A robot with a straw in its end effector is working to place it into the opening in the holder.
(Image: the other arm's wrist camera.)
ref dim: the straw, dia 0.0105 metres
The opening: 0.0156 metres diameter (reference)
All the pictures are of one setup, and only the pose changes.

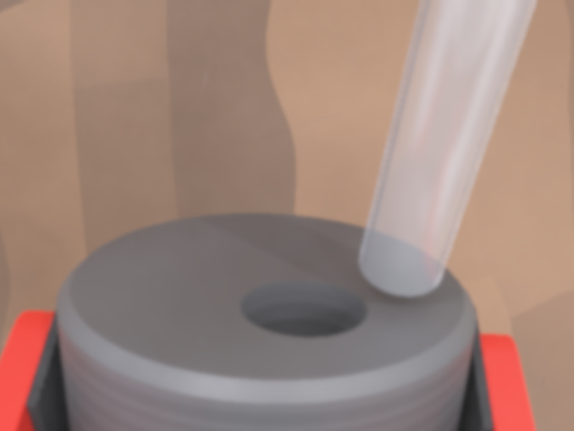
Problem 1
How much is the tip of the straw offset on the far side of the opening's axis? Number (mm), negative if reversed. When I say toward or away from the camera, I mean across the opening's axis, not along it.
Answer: 6

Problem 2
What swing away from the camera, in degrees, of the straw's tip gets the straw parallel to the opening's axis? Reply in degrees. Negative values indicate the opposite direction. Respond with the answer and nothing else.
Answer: -19

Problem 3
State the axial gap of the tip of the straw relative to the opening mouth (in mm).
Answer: 4

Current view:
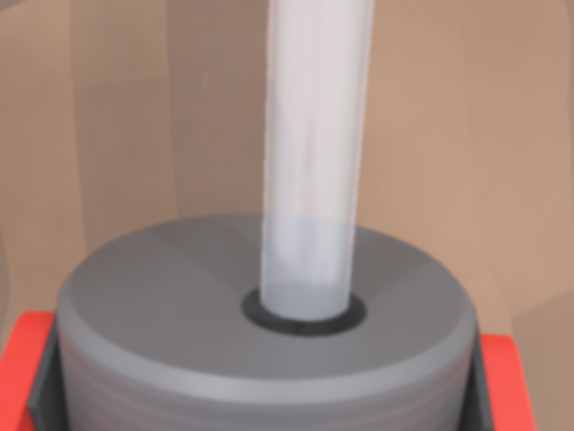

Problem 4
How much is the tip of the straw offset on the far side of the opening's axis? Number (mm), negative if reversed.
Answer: 0

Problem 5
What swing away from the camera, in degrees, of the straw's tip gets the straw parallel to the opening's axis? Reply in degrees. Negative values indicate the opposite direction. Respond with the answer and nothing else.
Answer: 0

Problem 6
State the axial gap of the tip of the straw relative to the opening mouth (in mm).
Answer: 1

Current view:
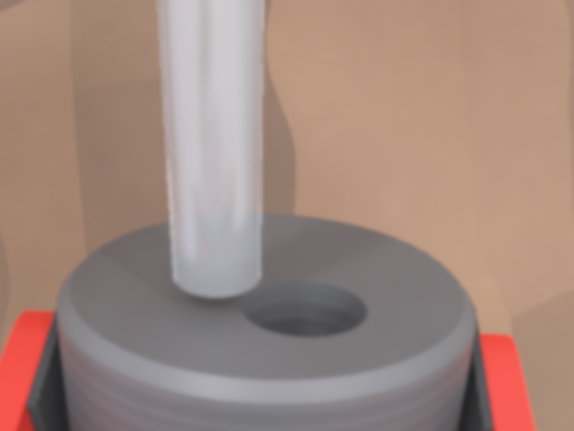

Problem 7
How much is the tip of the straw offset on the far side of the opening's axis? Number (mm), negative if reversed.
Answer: 2

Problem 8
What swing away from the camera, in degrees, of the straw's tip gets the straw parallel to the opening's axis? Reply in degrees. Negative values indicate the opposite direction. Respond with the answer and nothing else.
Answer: -6

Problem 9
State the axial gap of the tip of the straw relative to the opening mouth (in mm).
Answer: 3

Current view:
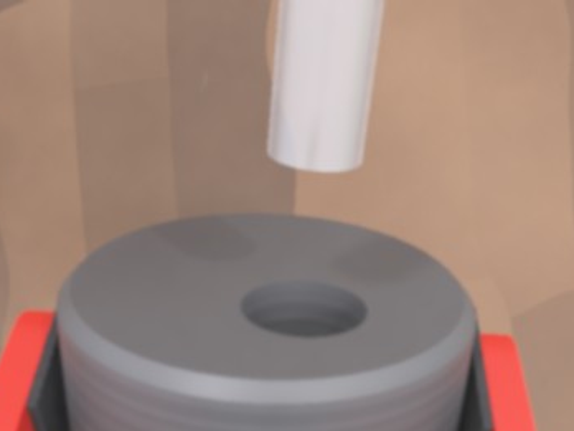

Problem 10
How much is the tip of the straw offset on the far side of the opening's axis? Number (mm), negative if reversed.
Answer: 0

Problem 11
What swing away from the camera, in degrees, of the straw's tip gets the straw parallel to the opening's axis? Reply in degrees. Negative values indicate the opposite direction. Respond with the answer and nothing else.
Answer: 0

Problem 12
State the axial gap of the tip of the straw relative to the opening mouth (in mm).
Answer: 19

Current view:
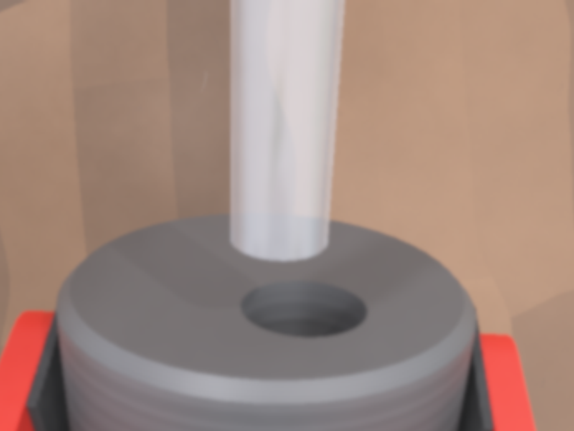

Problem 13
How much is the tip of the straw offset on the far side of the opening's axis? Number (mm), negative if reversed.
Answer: -7

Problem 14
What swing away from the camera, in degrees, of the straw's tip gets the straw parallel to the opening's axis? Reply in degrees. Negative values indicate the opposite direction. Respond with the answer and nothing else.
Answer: -2

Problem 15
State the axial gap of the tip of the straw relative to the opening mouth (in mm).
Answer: 11

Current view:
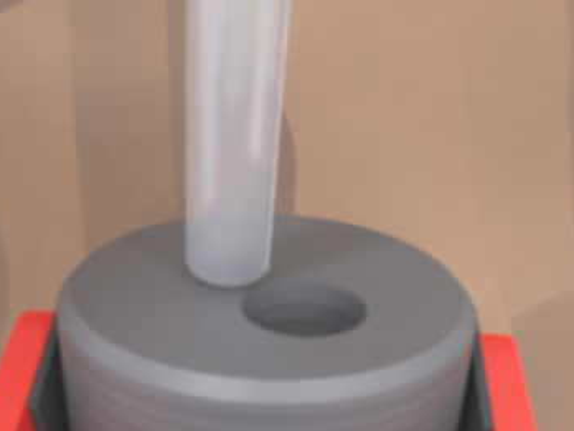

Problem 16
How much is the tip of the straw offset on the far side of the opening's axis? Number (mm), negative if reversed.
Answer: 9

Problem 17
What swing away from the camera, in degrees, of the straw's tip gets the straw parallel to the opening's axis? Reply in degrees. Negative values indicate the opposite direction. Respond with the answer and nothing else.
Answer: -13

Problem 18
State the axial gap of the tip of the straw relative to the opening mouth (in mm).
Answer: 2

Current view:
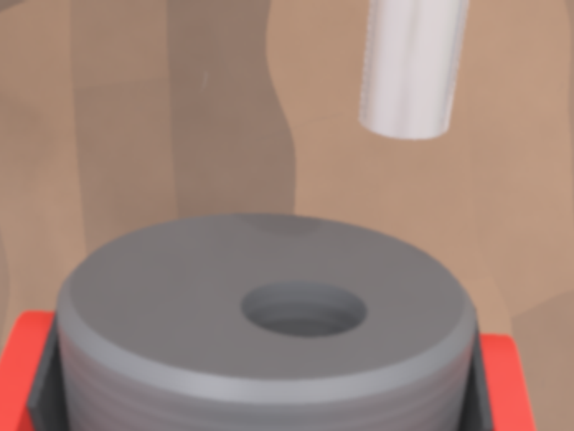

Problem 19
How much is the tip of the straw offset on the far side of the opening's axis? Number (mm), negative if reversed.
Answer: 9

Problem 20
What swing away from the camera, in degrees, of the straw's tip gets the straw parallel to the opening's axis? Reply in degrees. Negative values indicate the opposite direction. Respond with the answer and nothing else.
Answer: -6

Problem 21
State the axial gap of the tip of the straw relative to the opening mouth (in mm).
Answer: 21

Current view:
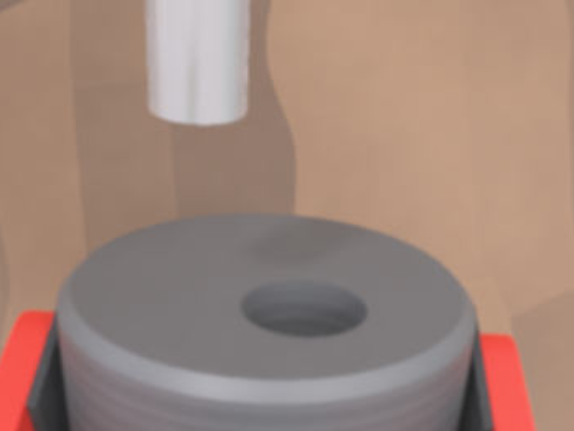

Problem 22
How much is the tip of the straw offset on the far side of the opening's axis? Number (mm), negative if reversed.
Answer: 2

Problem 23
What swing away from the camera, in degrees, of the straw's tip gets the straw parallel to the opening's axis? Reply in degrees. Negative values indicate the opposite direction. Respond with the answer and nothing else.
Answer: -3

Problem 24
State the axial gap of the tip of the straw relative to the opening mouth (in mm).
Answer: 23
